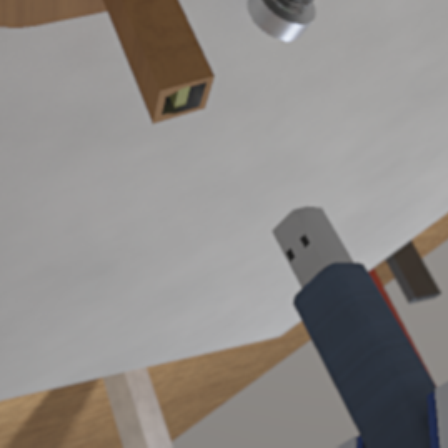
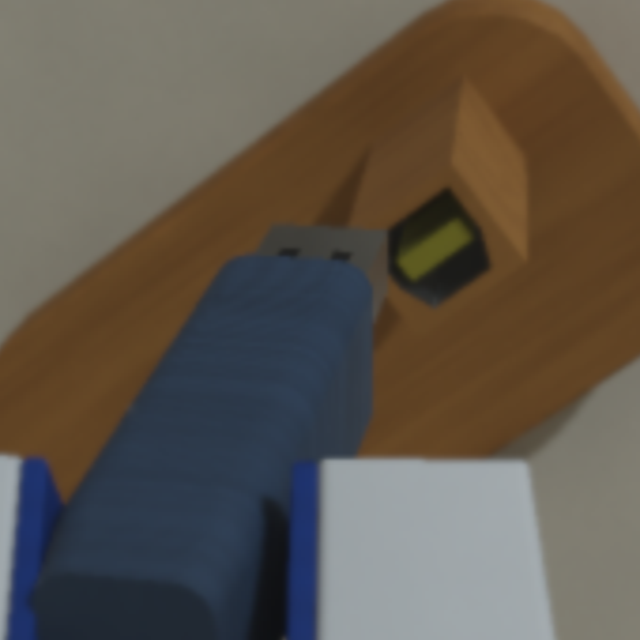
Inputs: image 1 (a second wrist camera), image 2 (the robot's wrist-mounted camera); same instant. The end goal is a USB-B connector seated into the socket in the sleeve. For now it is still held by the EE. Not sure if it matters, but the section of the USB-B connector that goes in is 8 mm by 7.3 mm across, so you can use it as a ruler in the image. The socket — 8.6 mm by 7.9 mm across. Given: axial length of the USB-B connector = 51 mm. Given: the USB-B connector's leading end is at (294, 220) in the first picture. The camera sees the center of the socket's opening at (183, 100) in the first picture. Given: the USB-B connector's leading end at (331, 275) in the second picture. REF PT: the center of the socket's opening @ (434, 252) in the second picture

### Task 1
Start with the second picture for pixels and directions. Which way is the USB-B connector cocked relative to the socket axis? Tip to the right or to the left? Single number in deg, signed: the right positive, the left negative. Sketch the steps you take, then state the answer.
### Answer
Tip at (331, 275)
30 mm back along its center line: (231, 471)
If it were straight, that would be at (281, 438)
The difference has a component of 43.7 px to the left
At about 18.14 px/mm, that's 43.7 / 18.14 = 2.4 mm
Its rear end leans asin(2.4 / 30) = 5° that way, so its tip points to the right
Answer: 5

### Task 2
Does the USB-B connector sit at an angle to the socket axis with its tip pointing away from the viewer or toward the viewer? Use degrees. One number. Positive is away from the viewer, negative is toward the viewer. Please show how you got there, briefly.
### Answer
If it were straight, the USB-B connector would be seen about 18° from end-on
It's seen about 24° from end-on
Its rear end leans 24 - 18 = 6° away from the viewer, so its tip points toward the viewer
Answer: -6

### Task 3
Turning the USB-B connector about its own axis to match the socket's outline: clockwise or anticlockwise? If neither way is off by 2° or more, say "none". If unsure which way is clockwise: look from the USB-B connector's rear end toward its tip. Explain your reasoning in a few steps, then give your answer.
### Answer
Across its tip, its midline runs from (274, 272) to (388, 279)
Matched to the socket, that would run from (287, 306) to (376, 244)
So it's rolled about 38° clockwise
Answer: anticlockwise

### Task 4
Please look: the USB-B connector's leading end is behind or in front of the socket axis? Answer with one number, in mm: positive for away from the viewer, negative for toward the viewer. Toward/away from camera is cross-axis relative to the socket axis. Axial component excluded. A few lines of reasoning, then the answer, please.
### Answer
The second picture: tip at (331, 275), socket at (434, 252)
The first picture: tip at (294, 220), socket at (183, 100)
Let g be the gap along the axis, d the offset away from the second picture's camera, and s the offset to the right in the second picture
s ≈ -7.3 mm
In the second picture it looks 2.5 mm out along the axis: 0.29 g + 0.96 d + 0.07 s = 2.5
In the first picture it looks 27.3 mm out along the axis: 0.88 g - 0.43 d + 0.17 s = 27.3
Solving: g = 29.6 mm, d = -5.8 mm
Answer: -5.8

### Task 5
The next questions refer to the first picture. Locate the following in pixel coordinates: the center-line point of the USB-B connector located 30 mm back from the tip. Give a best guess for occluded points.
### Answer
(386, 386)

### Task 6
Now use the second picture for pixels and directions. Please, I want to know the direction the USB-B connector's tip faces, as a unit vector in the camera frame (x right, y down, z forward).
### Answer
[0.21, -0.44, 0.87]

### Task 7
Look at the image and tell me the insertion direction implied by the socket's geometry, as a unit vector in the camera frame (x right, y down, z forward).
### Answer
[0.11, -0.38, 0.92]

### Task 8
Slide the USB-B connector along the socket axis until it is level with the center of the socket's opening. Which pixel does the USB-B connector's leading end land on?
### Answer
(363, 170)

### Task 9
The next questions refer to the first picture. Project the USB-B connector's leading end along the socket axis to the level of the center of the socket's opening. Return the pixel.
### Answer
(229, 85)

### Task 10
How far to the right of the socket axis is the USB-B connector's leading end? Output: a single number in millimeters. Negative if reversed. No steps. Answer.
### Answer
8.8

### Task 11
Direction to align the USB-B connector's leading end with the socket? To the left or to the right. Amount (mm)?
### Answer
left, 8.8 mm
